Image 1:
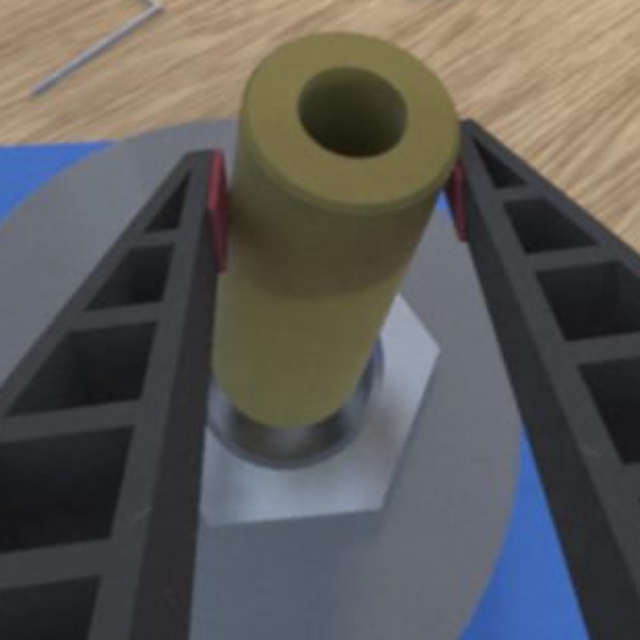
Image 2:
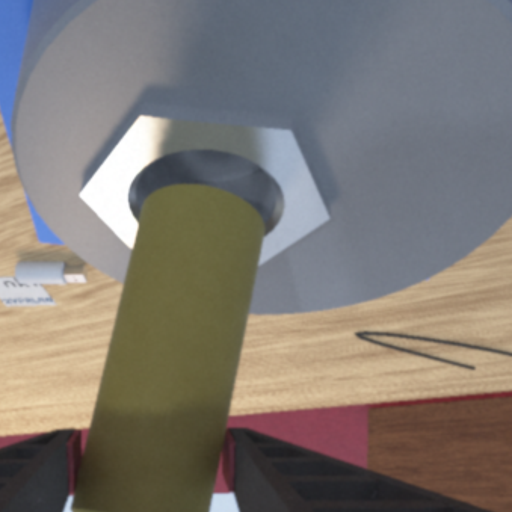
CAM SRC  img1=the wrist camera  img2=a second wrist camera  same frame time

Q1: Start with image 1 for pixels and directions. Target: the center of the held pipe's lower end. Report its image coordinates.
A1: (288, 343)

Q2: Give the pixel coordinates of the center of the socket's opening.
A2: (288, 360)

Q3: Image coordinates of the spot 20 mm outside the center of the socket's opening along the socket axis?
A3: (289, 326)

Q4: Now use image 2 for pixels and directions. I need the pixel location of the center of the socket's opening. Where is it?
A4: (204, 206)

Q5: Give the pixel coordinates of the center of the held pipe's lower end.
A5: (202, 223)

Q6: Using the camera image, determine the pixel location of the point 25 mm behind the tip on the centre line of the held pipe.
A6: (183, 311)

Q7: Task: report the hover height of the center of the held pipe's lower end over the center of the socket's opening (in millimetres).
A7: 3.5

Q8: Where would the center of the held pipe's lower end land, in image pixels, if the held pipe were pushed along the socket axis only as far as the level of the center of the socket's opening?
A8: (203, 212)

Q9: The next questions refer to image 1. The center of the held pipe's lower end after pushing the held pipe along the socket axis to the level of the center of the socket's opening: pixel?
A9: (288, 349)

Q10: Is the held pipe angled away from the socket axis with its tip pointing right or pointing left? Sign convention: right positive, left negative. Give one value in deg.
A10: -6

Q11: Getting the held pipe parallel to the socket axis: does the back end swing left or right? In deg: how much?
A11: 6° left

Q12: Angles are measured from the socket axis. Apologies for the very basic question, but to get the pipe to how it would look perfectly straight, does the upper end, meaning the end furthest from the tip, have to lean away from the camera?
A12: No

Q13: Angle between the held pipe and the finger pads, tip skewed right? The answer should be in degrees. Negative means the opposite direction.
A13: -12

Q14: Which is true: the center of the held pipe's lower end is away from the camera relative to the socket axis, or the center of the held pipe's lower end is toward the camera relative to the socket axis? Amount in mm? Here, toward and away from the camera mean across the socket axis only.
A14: 2.3 mm away

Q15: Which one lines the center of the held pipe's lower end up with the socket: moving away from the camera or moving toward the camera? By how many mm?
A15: 2.3 mm toward
